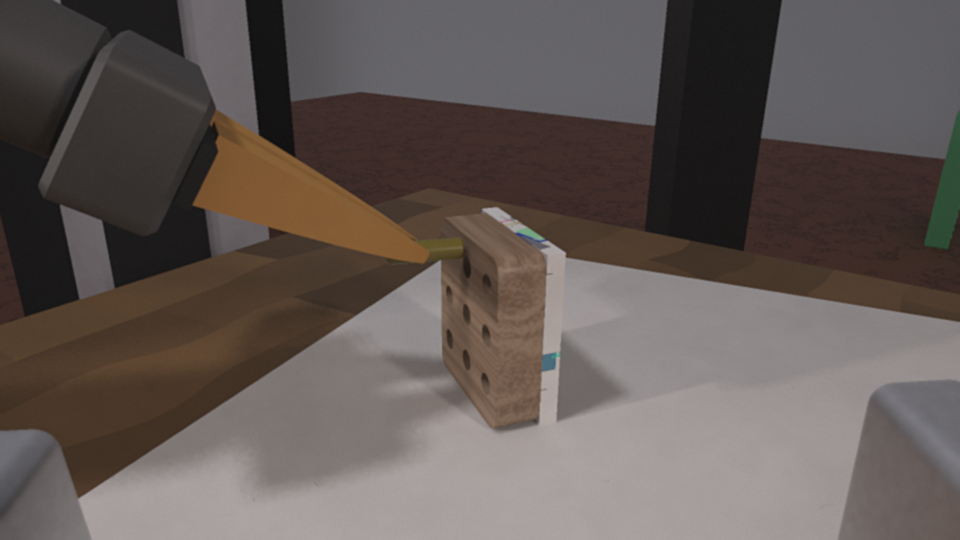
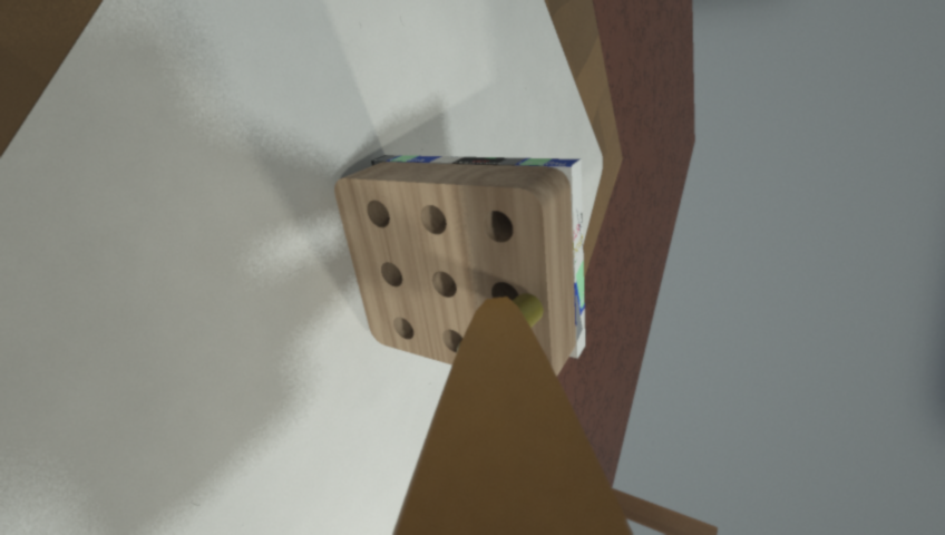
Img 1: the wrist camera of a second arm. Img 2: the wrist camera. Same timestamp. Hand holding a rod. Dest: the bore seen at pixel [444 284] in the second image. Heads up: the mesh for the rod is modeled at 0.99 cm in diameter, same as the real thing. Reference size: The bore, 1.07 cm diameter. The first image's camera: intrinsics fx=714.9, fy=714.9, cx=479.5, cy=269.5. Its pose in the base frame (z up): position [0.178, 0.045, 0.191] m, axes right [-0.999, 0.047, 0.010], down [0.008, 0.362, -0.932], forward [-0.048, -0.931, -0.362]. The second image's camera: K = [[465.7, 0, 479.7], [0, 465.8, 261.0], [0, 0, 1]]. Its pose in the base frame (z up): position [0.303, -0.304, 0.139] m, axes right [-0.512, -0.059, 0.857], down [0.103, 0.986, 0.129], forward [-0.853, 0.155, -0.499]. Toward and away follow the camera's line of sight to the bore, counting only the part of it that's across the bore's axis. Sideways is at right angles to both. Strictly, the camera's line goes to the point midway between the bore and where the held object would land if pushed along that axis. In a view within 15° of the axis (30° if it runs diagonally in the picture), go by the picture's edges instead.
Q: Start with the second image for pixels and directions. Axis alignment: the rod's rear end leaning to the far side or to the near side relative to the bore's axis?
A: Near side
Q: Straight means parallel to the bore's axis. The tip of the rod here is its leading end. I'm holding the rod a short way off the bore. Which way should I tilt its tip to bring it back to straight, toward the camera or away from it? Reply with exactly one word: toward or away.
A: toward
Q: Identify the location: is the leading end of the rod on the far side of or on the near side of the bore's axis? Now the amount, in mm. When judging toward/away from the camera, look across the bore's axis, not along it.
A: Near side, 23.9 mm
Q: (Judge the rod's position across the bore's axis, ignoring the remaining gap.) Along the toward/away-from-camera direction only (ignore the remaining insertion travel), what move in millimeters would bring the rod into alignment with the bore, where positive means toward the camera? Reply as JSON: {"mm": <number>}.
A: {"mm": -23.9}
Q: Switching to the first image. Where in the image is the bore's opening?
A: [466, 314]
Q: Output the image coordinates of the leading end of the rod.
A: [462, 247]
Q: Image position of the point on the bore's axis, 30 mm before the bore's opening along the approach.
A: [406, 324]
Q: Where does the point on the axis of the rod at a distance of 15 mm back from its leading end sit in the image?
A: [431, 250]
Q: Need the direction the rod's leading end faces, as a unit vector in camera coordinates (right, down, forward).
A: [0.97, -0.09, 0.24]
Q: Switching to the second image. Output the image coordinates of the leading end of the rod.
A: [530, 306]
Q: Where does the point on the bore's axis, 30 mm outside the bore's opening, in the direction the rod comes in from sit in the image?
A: [389, 329]
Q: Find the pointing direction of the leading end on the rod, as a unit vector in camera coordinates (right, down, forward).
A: [0.52, -0.30, 0.80]
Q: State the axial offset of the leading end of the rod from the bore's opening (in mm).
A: 2.3 mm
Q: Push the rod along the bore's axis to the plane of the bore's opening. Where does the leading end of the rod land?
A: [533, 302]
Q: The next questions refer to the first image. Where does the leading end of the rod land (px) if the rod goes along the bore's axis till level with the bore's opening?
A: [467, 247]
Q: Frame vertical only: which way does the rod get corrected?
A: Toward the bottom
